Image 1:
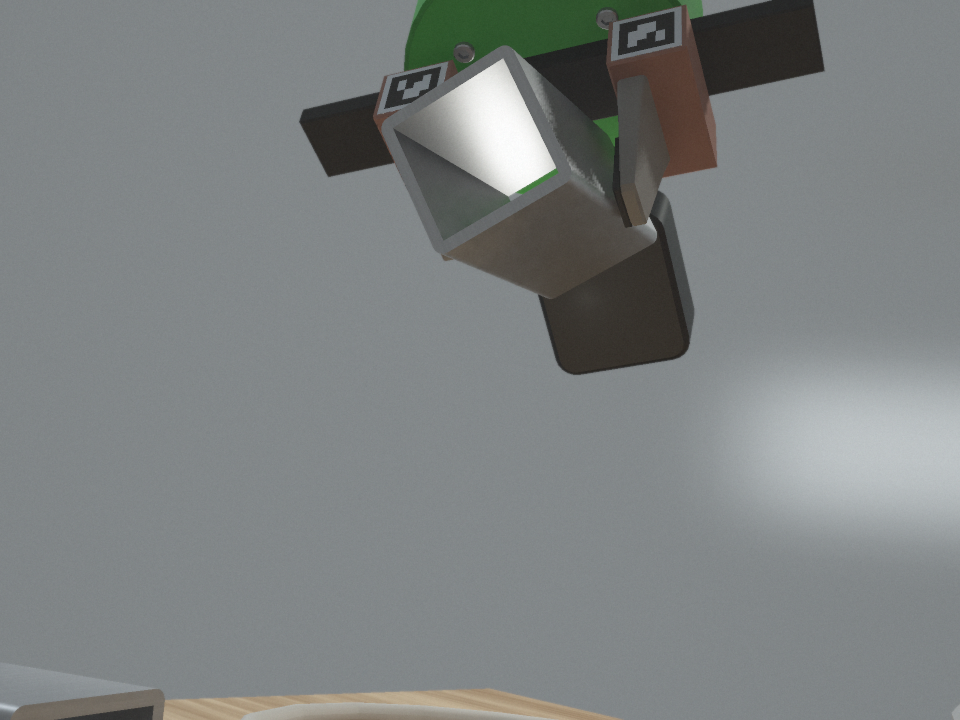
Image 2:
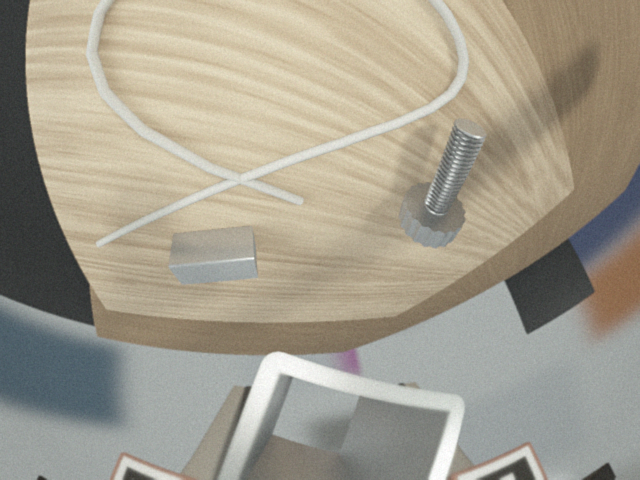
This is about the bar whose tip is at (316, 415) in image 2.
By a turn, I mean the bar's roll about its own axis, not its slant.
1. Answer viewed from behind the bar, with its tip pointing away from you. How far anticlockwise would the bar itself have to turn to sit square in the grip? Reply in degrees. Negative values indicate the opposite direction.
18
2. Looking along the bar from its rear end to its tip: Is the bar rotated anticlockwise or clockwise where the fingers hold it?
clockwise
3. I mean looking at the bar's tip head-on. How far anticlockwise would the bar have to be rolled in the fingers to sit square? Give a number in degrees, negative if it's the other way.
-18
